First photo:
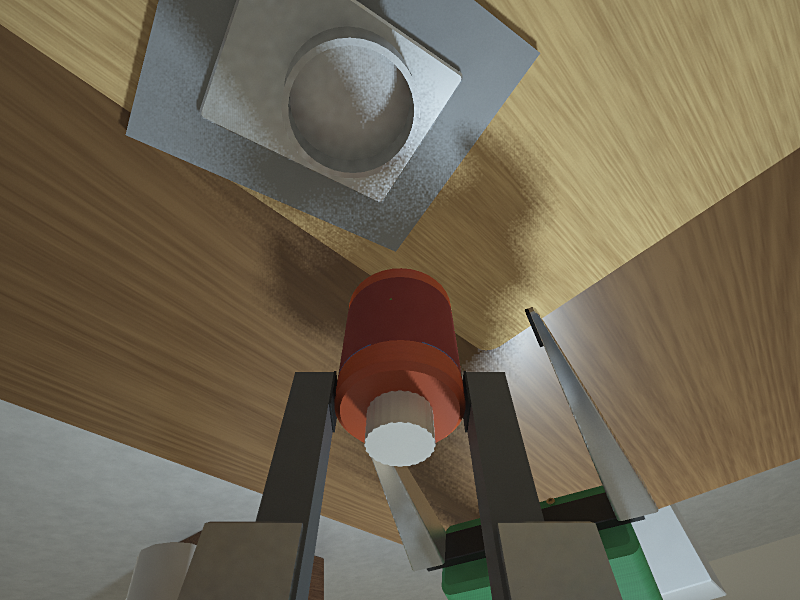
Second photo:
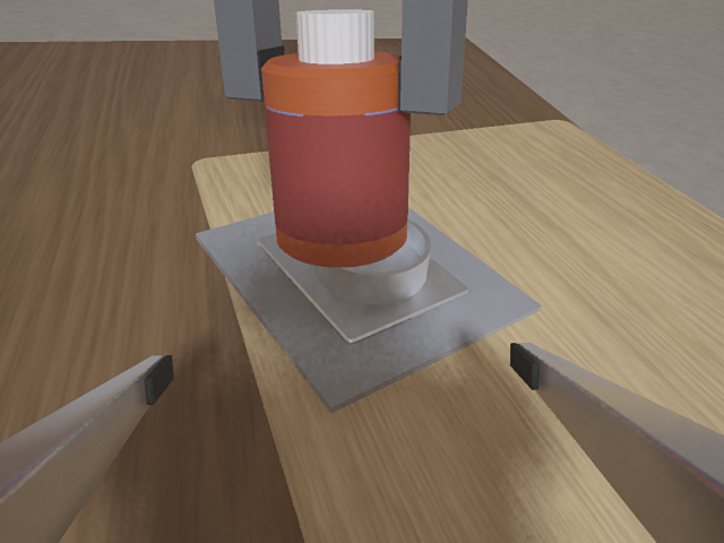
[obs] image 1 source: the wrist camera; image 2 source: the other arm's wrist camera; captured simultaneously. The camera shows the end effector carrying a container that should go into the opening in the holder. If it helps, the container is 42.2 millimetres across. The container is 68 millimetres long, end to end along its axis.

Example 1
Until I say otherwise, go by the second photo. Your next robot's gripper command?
Swing the container's tail end 4° right and 10° closer to the camera, pivoting on its leading end. Move the container 11.8 mm right and 65.1 mm farther from the camera. Then slide it straight in.
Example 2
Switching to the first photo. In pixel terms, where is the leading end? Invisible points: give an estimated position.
(399, 308)
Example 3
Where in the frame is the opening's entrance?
(352, 115)
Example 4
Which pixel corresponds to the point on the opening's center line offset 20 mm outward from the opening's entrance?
(355, 136)
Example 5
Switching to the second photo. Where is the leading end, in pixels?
(342, 241)
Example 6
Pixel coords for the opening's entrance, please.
(373, 240)
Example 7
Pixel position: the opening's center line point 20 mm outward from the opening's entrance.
(376, 202)
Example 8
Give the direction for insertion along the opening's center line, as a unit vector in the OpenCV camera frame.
[-0.05, 0.79, 0.61]
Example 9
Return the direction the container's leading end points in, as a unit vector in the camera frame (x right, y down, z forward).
[0.01, 0.88, 0.47]
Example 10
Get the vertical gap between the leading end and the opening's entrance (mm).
42.5 mm
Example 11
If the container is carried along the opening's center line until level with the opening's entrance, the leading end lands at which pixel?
(338, 336)
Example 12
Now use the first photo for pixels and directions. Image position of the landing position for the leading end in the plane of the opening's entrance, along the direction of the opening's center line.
(388, 248)
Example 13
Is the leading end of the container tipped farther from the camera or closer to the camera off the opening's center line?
Farther
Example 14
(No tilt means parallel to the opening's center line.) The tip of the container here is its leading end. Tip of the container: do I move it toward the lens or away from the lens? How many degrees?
Toward the lens, 8°
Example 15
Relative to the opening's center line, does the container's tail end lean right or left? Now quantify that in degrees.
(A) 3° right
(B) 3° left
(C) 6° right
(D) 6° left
D
